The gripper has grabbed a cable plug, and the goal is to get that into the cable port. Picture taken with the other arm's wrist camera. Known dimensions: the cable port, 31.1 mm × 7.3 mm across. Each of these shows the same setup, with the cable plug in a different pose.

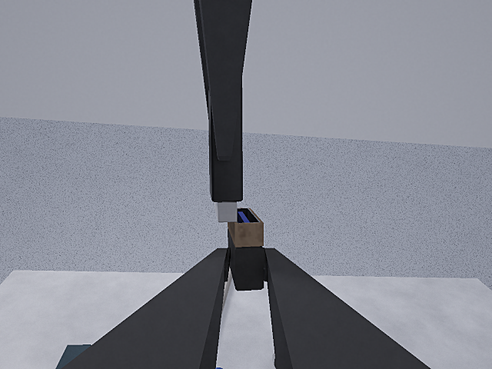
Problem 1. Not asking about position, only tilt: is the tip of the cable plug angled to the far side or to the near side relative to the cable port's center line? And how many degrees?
0°
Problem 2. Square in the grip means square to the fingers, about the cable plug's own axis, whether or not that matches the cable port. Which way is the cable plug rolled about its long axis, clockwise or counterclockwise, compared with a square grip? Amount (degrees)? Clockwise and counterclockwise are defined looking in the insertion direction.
0°
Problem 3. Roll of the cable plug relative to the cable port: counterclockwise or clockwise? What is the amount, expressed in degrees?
0°
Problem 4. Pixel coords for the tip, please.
[224, 214]

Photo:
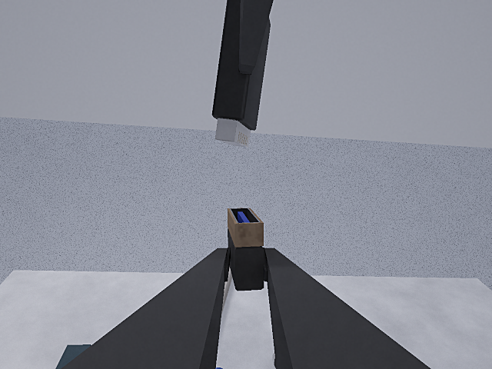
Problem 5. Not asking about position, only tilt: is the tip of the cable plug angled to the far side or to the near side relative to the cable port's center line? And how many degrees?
near side, 1°
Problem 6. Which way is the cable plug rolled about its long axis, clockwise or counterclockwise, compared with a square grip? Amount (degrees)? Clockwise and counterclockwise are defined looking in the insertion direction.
clockwise, 17°
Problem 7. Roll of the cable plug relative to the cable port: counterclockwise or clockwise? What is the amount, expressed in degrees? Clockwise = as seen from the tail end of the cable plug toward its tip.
clockwise, 16°
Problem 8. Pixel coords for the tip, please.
[233, 144]

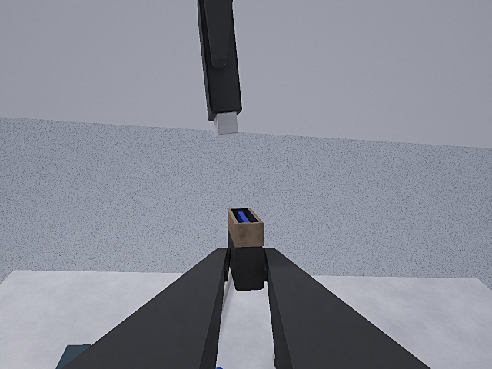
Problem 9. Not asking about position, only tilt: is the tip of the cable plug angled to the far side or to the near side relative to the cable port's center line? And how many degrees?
far side, 1°
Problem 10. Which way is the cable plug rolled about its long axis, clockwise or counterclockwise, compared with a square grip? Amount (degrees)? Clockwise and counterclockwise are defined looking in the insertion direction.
0°
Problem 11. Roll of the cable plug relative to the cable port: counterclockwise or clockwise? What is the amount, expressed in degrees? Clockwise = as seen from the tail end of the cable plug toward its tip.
0°
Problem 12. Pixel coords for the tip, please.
[225, 135]

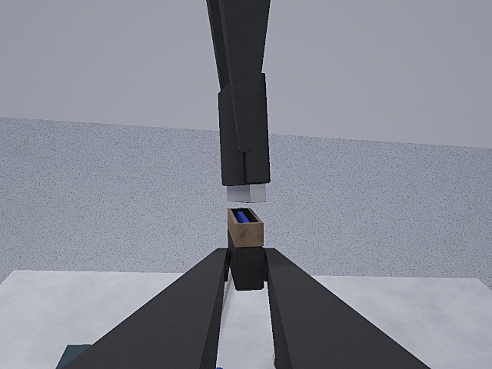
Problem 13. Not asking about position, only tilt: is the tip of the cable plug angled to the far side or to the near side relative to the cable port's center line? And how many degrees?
near side, 6°
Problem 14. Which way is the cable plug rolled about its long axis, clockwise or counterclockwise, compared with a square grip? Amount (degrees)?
counterclockwise, 13°
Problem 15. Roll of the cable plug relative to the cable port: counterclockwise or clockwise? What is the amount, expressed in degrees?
counterclockwise, 13°
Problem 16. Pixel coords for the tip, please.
[244, 201]

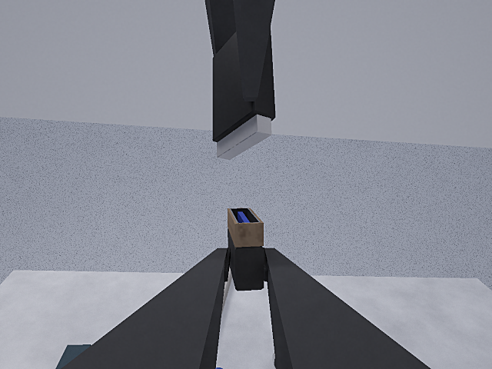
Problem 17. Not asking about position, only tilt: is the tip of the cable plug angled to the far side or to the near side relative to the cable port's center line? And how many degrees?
near side, 22°
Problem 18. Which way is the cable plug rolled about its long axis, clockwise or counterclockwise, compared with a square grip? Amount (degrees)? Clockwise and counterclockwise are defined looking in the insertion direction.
counterclockwise, 18°
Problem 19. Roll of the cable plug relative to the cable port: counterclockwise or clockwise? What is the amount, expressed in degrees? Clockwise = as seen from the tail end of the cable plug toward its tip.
counterclockwise, 26°
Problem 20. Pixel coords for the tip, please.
[242, 147]
